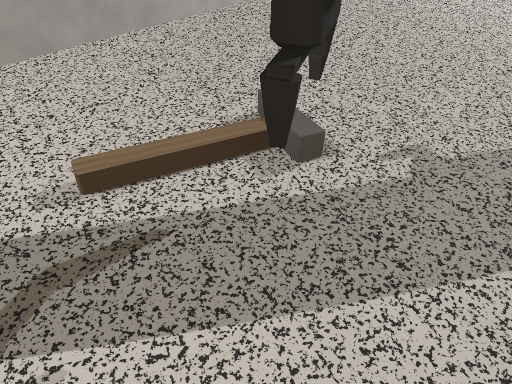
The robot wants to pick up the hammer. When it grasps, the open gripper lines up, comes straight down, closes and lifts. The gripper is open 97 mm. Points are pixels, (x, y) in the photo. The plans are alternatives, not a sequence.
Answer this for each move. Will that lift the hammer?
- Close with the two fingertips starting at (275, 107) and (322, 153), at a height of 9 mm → No.
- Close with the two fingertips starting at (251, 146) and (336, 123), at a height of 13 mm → Yes.
